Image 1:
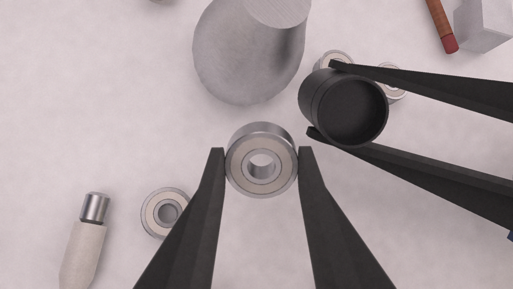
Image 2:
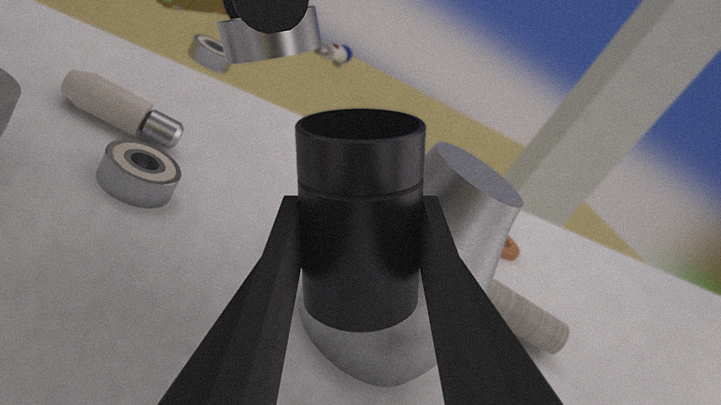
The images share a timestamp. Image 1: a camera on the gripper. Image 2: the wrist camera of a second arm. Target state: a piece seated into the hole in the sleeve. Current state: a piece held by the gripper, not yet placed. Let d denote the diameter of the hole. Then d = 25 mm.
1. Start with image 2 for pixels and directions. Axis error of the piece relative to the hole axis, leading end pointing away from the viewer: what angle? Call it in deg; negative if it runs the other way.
-3
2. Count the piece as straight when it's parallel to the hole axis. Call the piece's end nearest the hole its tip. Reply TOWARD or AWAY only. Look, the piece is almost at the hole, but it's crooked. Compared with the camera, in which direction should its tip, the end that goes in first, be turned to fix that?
AWAY
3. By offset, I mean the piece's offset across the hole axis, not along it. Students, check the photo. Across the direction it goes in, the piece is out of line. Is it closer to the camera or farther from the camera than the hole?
Farther
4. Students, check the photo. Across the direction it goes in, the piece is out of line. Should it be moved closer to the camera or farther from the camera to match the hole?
Closer
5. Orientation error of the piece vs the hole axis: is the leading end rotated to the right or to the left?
right
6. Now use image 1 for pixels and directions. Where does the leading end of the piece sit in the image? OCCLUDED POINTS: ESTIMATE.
(261, 154)
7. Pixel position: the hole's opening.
(353, 113)
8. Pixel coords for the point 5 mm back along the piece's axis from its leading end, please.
(261, 160)
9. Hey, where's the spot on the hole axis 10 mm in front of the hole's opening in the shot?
(362, 118)
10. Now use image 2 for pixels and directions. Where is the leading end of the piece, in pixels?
(274, 54)
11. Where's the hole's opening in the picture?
(360, 122)
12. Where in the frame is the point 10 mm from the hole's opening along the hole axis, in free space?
(360, 74)
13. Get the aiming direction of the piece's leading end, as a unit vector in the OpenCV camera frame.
[0.16, 0.92, 0.36]
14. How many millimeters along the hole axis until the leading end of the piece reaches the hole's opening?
10 mm
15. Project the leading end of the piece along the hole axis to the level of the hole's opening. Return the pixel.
(277, 93)
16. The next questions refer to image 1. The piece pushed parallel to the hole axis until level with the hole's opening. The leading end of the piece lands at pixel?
(259, 146)
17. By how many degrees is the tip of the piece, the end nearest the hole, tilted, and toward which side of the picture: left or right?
4° to the right
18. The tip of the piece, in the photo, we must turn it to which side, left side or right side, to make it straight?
left
